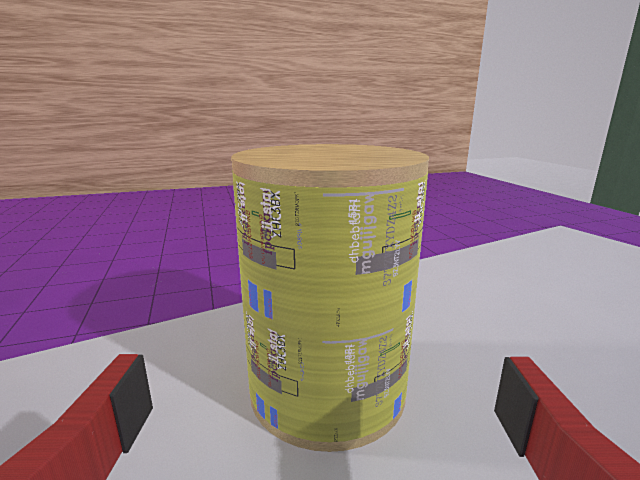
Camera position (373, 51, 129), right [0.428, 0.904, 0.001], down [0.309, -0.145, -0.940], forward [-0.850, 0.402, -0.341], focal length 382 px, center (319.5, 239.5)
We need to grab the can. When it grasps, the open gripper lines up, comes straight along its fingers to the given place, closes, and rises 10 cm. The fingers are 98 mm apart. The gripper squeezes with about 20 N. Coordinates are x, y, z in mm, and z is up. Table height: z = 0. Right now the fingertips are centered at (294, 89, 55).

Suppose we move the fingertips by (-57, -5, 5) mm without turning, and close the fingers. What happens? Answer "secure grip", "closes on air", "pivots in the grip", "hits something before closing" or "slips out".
hits something before closing
